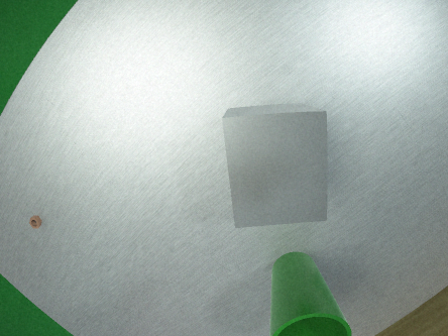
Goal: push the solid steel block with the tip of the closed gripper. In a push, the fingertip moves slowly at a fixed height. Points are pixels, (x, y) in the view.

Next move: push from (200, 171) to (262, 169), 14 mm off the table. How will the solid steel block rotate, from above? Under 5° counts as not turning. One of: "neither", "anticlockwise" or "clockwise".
anticlockwise
